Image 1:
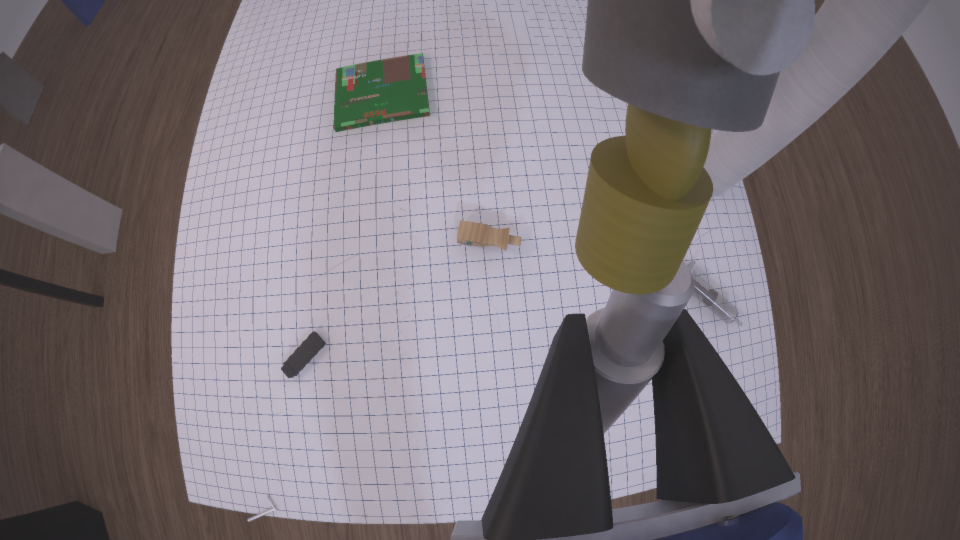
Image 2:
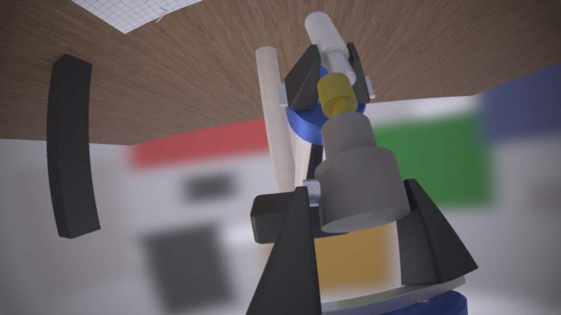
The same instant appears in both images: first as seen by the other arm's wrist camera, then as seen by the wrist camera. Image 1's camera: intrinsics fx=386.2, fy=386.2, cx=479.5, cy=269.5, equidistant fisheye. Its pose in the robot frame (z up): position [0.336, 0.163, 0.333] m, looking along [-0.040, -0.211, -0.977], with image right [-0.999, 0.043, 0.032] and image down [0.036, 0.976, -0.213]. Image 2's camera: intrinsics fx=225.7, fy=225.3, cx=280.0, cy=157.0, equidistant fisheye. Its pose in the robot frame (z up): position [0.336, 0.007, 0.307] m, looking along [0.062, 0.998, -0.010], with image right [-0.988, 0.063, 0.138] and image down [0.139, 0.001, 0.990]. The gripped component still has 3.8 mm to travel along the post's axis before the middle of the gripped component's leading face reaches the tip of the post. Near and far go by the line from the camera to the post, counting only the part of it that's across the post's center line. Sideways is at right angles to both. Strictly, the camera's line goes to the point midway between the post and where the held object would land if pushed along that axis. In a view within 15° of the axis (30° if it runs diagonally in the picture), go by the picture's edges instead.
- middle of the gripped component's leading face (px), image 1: (627, 252)
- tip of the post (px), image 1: (662, 270)
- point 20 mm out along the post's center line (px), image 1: (697, 194)
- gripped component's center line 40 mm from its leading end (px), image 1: (681, 53)
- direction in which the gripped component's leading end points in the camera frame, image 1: [0.03, 0.66, 0.75]
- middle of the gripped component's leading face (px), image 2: (333, 84)
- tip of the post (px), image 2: (345, 81)
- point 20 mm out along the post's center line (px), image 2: (353, 103)
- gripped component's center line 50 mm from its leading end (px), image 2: (351, 151)
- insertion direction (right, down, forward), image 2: [-0.09, -0.86, 0.50]
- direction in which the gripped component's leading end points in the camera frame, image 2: [-0.05, -0.87, 0.49]
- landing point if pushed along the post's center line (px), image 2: (332, 81)
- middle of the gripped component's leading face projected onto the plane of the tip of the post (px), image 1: (622, 265)

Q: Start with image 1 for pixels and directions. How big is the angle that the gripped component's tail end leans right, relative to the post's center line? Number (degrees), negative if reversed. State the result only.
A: -1

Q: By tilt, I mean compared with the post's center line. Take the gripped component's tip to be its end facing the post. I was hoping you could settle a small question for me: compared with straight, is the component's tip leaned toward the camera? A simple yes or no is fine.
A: No

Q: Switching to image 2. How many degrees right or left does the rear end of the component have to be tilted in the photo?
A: 2° right.

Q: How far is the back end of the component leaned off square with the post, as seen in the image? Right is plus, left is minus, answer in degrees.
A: -2°
